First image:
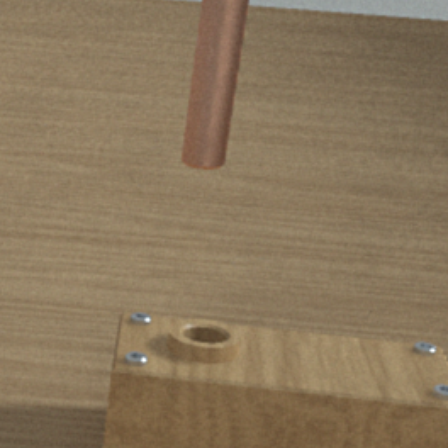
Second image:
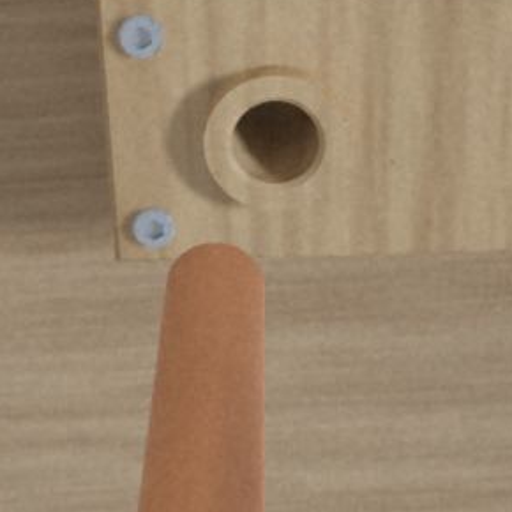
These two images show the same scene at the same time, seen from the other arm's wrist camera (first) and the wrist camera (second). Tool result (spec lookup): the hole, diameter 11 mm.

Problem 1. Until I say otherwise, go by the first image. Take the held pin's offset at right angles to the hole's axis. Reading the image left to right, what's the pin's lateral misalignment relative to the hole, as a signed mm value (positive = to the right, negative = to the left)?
-6.3 mm
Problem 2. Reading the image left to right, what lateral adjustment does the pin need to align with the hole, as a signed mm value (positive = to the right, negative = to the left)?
+6.3 mm
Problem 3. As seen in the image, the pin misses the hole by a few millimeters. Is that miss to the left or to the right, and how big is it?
To the left, 6.3 mm
